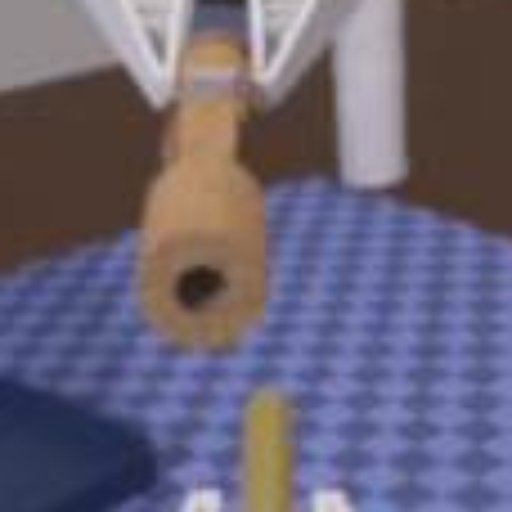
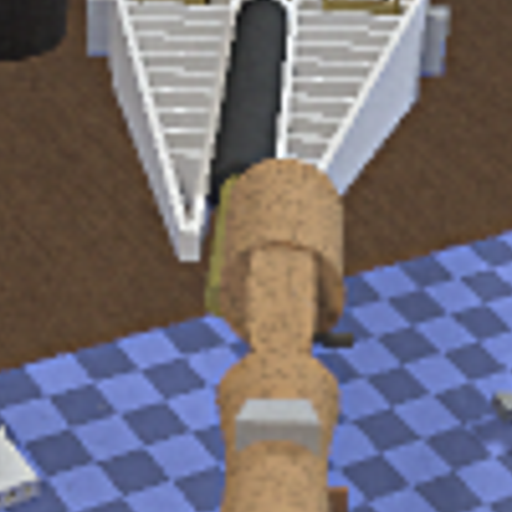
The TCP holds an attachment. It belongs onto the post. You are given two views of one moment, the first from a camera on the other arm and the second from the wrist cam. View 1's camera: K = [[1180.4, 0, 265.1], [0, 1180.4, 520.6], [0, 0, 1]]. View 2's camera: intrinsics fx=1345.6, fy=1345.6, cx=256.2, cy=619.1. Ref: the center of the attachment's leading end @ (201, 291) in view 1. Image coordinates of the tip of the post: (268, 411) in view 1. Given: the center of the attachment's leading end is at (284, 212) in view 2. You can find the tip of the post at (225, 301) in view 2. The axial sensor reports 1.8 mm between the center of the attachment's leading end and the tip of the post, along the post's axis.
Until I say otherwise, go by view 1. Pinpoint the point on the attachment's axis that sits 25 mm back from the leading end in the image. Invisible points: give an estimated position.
(206, 211)
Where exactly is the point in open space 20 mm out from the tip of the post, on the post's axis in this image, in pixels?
(269, 338)
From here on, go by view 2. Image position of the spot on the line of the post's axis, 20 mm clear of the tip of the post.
(215, 373)
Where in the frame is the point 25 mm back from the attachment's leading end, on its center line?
(281, 301)
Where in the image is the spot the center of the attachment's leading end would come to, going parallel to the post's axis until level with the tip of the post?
(284, 206)
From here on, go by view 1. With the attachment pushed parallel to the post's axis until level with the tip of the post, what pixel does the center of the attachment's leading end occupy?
(200, 297)
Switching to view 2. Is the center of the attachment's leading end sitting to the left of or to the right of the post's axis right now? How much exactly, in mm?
7.5 mm right
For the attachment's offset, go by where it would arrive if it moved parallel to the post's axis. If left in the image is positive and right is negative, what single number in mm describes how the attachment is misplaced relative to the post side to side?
-7.5 mm
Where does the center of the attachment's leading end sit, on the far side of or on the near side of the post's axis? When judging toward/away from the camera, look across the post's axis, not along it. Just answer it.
near side
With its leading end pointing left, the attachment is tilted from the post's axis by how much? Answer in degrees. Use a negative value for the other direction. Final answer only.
1
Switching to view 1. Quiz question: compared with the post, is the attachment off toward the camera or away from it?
Toward it
